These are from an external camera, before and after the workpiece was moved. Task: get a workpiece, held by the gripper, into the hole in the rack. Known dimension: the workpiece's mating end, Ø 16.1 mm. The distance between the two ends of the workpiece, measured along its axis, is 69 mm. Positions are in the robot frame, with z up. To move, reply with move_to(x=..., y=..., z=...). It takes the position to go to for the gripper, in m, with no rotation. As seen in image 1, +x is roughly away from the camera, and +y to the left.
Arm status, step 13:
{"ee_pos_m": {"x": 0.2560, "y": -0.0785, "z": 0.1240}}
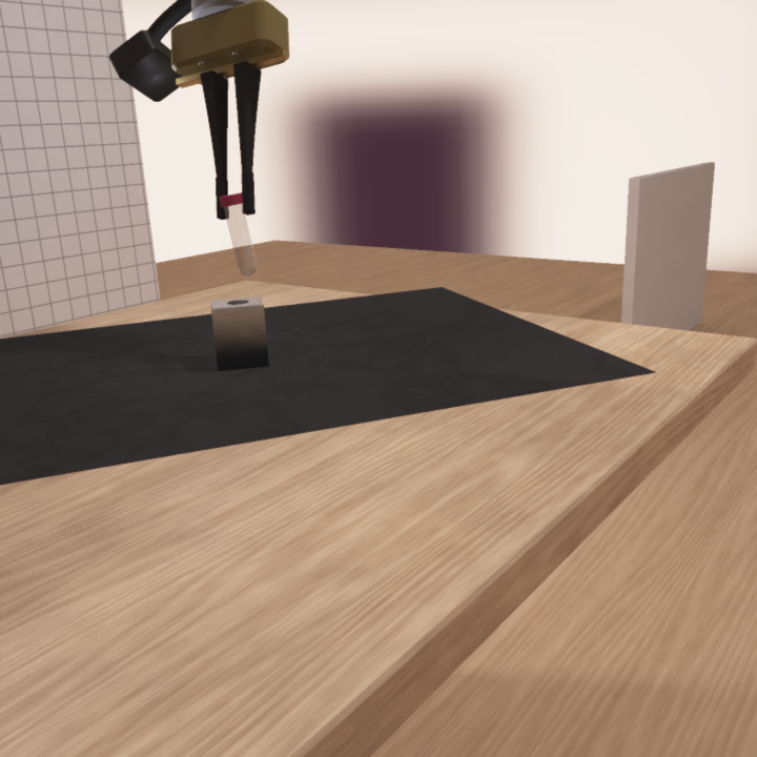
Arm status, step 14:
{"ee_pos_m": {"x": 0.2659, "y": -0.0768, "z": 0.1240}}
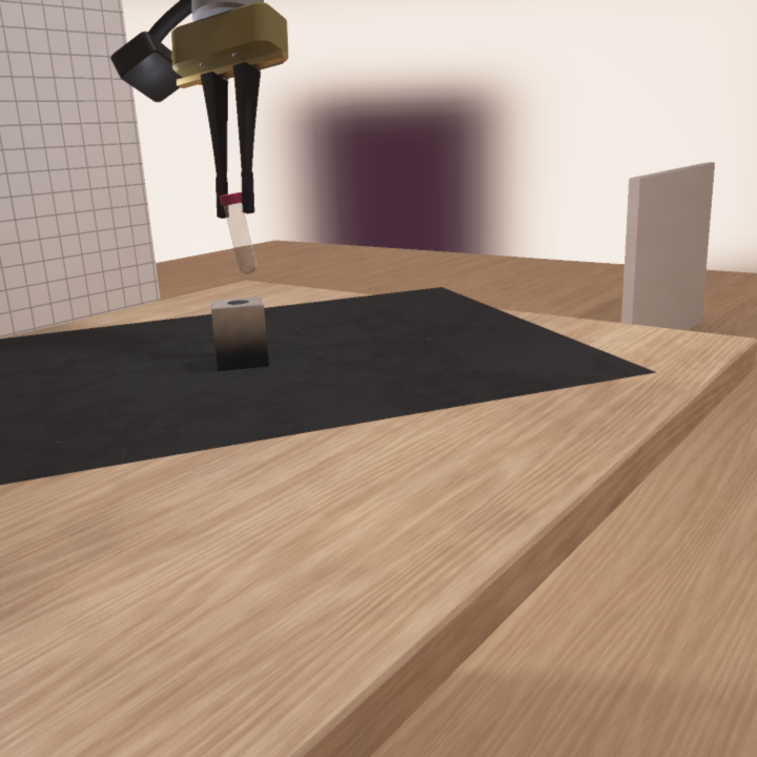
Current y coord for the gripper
-0.0768
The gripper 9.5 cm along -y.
move_to(x=0.2659, y=-0.1718, z=0.1240)
